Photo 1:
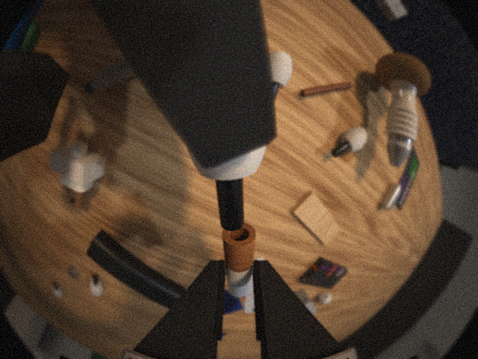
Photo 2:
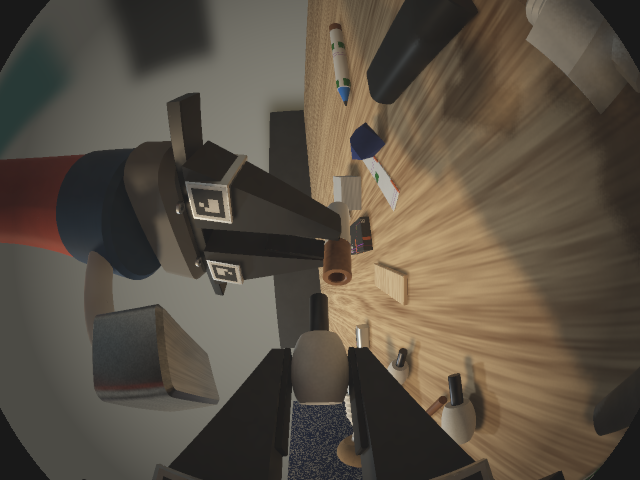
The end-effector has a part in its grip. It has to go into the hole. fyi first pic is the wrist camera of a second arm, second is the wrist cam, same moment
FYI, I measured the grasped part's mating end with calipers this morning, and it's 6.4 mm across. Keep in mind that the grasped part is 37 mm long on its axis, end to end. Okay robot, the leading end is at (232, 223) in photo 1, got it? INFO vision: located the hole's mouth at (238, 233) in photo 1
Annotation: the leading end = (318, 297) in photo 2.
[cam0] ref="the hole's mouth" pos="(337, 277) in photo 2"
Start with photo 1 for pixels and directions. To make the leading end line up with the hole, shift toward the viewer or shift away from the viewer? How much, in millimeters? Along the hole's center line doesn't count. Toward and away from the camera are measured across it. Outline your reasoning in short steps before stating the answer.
Photo 1: leading end at (232, 223), hole at (238, 233)
Photo 2: leading end at (318, 297), hole at (337, 277)
Let g be the gap along the axis, d the offset away from photo 1's camera, and s the offset to the right in photo 1
s ≈ -1.9 mm
In photo 1 it looks 2.6 mm out along the axis: 0.7 g + 0.72 d + 0.02 s = 2.6
In photo 2 it looks -6.3 mm across the axis (right is positive): 0.98 d - 0.2 s = -6.3
Solving: g = 10.8 mm, d = -6.8 mm
Answer: Away, 6.8 mm
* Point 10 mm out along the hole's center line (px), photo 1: (238, 210)
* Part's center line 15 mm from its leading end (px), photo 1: (228, 170)
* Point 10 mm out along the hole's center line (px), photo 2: (336, 300)
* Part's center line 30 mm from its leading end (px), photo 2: (320, 382)
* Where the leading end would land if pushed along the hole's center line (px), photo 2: (320, 272)
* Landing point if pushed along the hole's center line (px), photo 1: (233, 249)

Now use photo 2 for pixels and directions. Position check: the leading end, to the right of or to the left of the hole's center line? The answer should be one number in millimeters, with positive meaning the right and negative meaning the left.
-6.5

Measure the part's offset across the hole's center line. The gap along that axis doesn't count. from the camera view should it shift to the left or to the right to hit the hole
to the right
